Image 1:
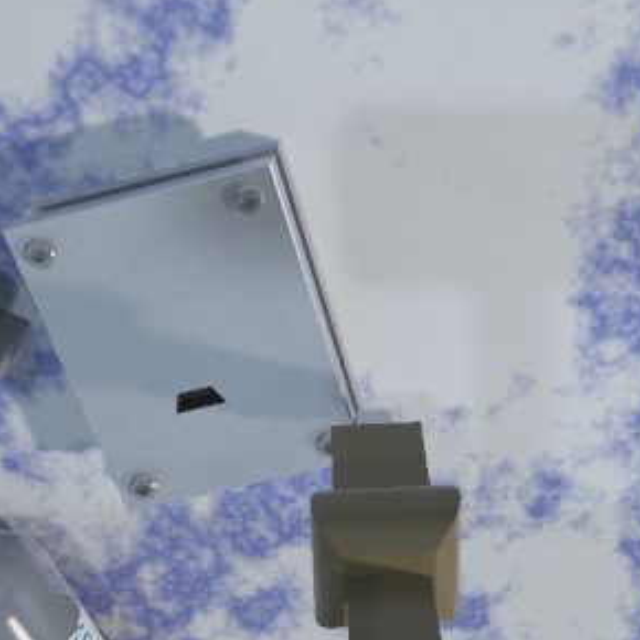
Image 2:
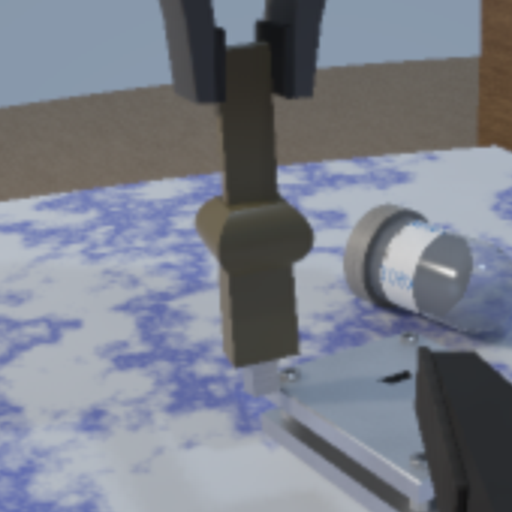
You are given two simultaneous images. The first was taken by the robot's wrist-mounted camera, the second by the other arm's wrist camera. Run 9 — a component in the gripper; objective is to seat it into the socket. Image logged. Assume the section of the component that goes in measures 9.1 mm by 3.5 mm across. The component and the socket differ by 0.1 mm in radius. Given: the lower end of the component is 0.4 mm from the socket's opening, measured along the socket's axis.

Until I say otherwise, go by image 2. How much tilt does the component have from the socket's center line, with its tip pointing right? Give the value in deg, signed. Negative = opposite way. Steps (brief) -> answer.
Tip at (264, 391)
50 mm back along its center line: (250, 194)
If it were straight, that would be at (257, 189)
The difference has a component of 6.1 px left
At about 4.56 px/mm, that's 6.1 / 4.56 = 1.3 mm
Its rear end leans asin(1.3 / 50) = 1° that way, so its tip points right
=> 1
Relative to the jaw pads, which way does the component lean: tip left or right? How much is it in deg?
right, 5 degrees
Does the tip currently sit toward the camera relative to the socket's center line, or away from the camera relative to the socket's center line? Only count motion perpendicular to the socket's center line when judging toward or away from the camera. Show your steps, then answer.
Image 2: tip at (264, 391), socket at (397, 378)
Image 1: tip at (373, 417), socket at (197, 399)
Let g be the gap along the axis, d the offset away from image 2's camera, and s the offset to the right in image 2
s ≈ -32.4 mm
In image 2 it looks -4.2 mm out along the axis: 0.9 g + 0.44 d + 0.03 s = -4.2
In image 1 it looks -7.1 mm out along the axis: 0.54 g + 0.84 d + 0.02 s = -7.1
Solving: g = 0.2 mm, d = -7.8 mm
=> toward
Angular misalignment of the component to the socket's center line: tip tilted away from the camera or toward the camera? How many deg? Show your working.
If it were straight, the component would be seen about 63° from end-on
It's seen about 59° from end-on
Its rear end leans 63 - 59 = 4° toward the camera, so its tip points away from the camera
=> away, 4 degrees
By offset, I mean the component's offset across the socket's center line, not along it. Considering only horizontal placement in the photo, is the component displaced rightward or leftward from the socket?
It's displaced leftward.
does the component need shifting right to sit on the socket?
yes
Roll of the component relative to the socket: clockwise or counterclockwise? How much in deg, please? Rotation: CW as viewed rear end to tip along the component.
clockwise, 14 degrees
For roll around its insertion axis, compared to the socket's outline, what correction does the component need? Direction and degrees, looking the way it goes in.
Counterclockwise 14°
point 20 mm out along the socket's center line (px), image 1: (174, 460)
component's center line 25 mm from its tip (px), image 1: (380, 491)
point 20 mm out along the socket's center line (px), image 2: (399, 302)
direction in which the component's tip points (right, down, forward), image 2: [0.04, 0.85, 0.52]
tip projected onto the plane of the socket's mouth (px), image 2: (264, 393)
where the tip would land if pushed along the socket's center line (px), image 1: (373, 416)
